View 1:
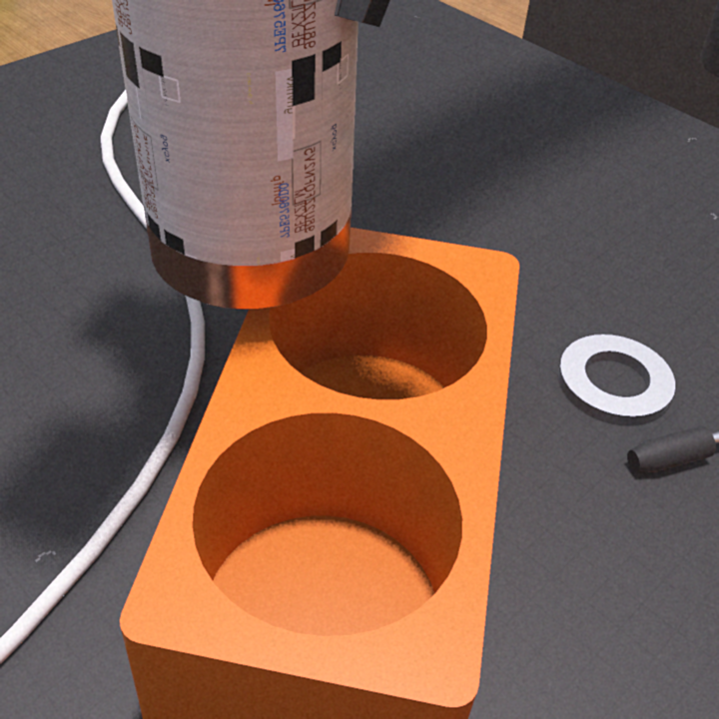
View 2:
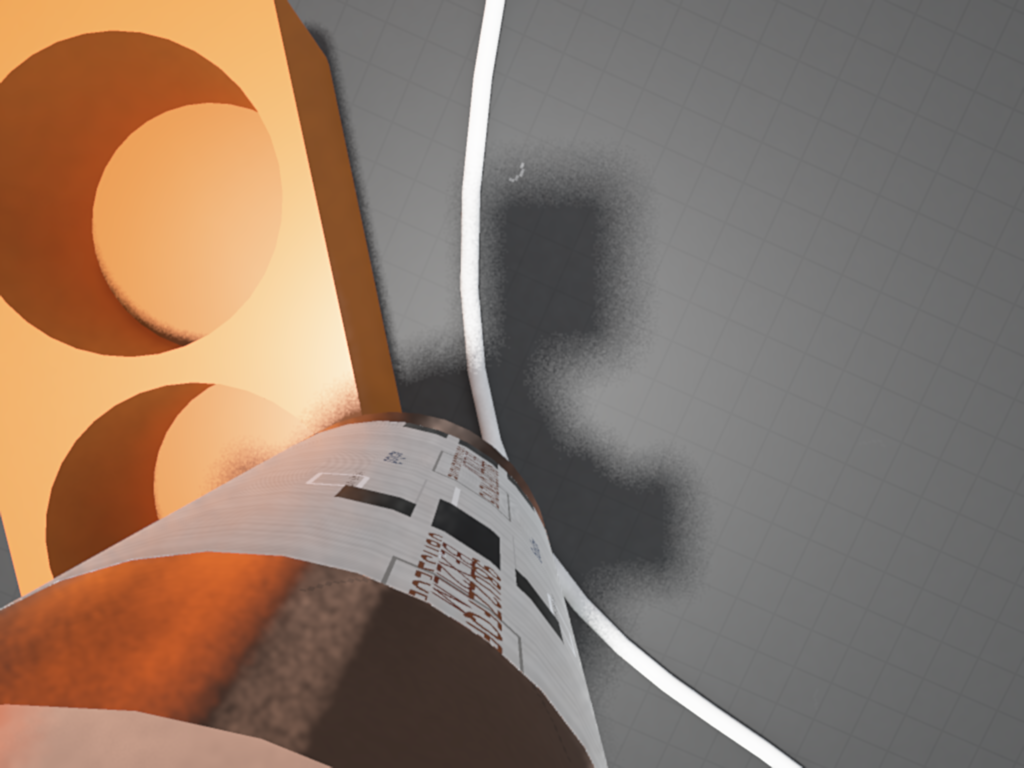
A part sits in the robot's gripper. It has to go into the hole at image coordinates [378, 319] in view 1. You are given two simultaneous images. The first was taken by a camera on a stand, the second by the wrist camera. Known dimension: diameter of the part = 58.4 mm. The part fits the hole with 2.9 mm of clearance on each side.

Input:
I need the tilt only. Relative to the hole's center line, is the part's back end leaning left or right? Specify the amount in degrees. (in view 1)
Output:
Left, 1°
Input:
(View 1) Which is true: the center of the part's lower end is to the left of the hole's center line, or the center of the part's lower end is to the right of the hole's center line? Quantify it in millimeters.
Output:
Left, 38.2 mm
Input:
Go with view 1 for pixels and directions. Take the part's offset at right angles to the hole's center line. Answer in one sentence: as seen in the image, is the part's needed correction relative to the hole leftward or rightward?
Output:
Its needed correction is rightward.
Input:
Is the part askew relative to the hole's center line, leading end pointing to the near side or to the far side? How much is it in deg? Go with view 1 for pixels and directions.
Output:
Near side, 1°
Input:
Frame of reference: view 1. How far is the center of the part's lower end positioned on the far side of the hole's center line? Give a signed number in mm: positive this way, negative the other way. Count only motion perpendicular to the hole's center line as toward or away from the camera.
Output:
17.8
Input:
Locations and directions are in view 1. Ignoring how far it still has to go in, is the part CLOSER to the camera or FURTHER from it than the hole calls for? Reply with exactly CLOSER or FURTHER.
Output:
FURTHER
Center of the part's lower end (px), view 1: [251, 249]
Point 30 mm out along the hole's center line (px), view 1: [386, 237]
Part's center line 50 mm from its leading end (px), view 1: [242, 94]
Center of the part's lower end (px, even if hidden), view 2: [397, 561]
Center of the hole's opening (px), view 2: [200, 537]
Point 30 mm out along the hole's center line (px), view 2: [124, 588]
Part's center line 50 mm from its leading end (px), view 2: [344, 686]
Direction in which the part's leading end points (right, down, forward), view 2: [-0.02, -0.07, 1.00]
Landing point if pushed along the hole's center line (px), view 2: [405, 546]
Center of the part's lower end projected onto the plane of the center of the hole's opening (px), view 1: [252, 276]
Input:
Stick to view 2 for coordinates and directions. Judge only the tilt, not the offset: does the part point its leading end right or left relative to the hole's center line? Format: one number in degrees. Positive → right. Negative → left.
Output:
-1
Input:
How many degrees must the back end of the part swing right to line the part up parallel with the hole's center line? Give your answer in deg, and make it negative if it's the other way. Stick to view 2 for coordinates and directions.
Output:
-1
